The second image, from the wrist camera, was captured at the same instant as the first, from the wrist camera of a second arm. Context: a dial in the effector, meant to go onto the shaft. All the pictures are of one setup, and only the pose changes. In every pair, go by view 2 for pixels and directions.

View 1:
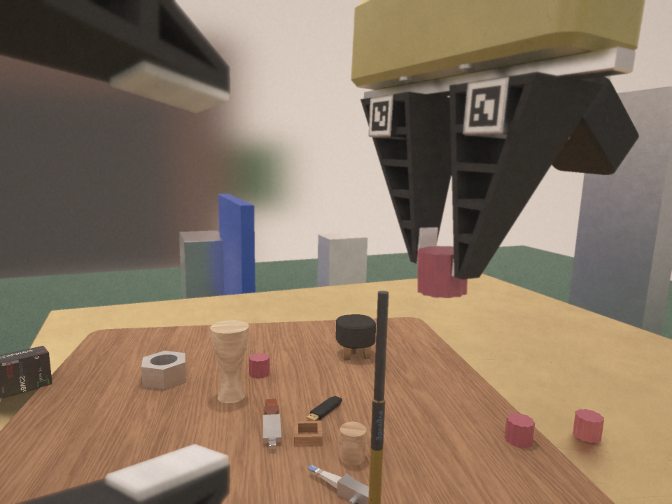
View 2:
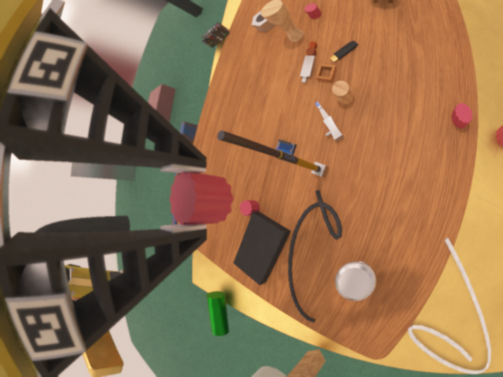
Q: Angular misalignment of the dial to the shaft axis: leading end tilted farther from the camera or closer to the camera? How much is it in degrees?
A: 2.2° closer

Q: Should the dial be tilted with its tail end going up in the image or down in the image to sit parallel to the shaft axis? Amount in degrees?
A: 1.1° down
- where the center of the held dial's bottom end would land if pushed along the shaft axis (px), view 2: (229, 199)

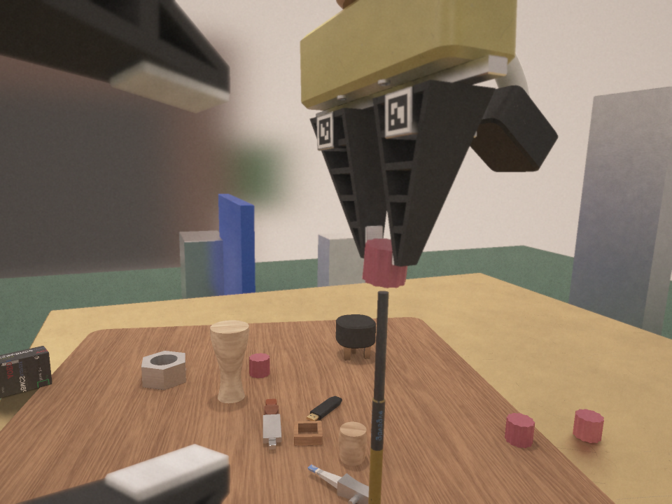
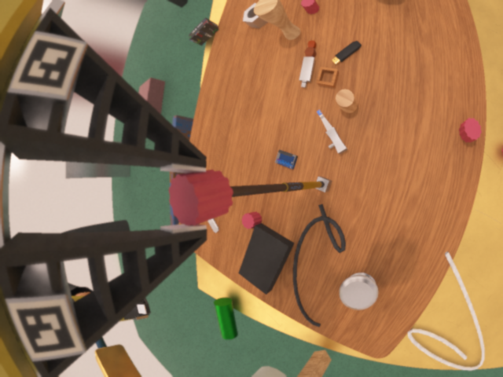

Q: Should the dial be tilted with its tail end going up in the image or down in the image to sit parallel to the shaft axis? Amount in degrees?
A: 7.0° up
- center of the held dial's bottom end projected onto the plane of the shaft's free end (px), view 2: (225, 192)

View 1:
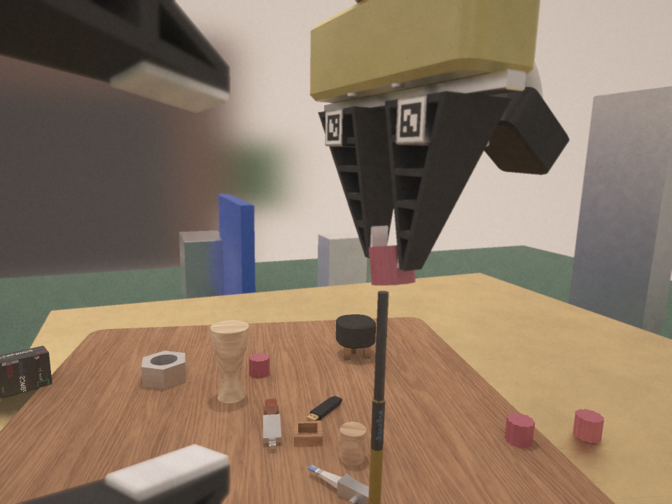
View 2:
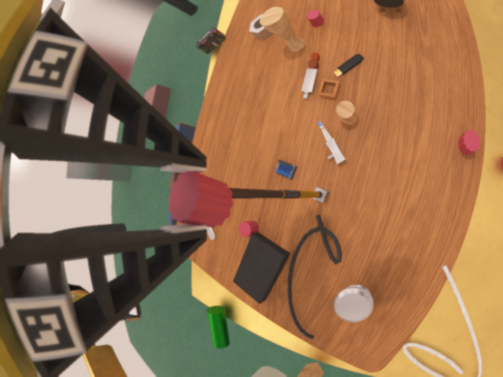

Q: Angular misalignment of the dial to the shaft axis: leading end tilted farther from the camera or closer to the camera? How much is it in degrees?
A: 0.5° farther

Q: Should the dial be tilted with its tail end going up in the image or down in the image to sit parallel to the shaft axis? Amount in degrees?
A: 11.9° down
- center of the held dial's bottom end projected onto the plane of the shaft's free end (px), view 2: (224, 204)

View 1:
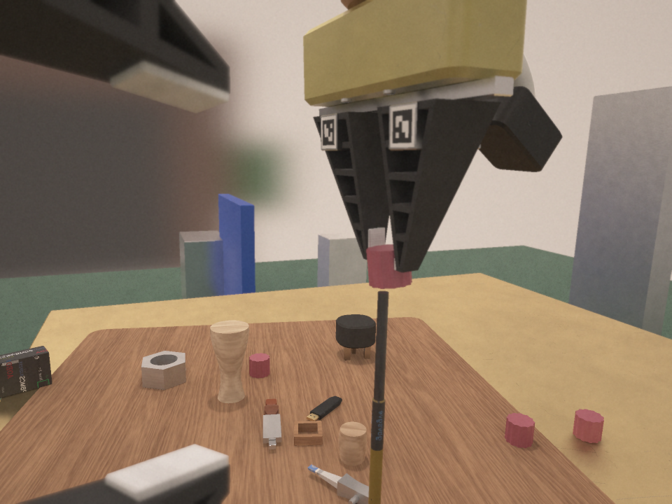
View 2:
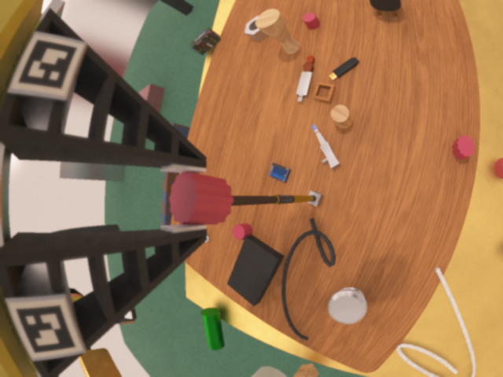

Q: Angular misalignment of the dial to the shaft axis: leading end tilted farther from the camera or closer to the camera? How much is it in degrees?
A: 4.1° closer

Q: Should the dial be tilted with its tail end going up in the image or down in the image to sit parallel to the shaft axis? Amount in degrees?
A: 5.0° down
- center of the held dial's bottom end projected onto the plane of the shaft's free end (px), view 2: (222, 200)

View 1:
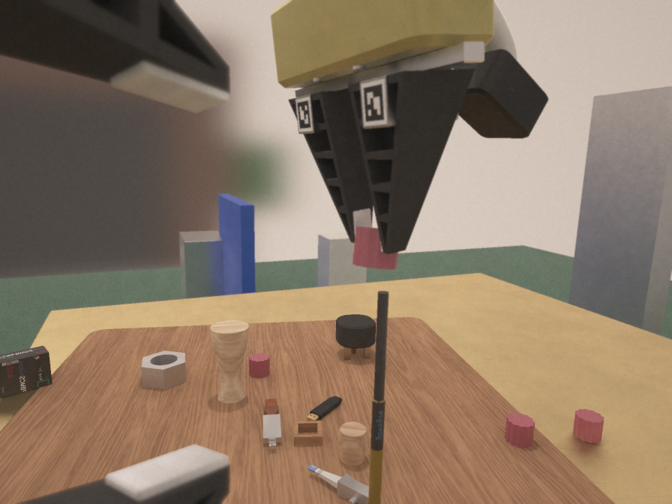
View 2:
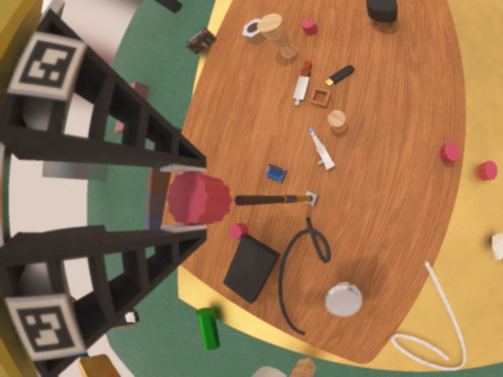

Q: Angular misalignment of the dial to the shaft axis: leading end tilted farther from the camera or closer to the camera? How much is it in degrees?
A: 7.3° farther

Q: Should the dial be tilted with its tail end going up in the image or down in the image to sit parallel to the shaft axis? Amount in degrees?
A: 3.6° down
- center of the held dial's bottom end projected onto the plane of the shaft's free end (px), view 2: (229, 200)

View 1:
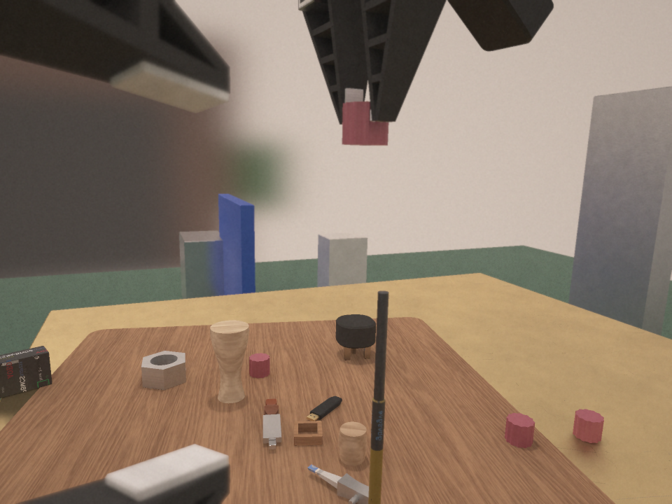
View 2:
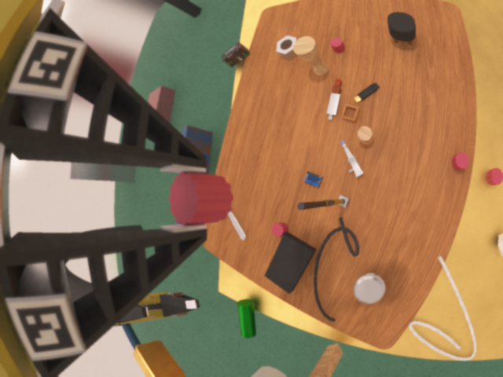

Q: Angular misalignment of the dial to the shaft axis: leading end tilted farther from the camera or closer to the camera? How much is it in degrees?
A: 0.0°

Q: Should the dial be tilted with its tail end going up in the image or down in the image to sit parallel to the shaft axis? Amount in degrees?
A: 0.0°
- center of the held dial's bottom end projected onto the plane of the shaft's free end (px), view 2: (288, 197)
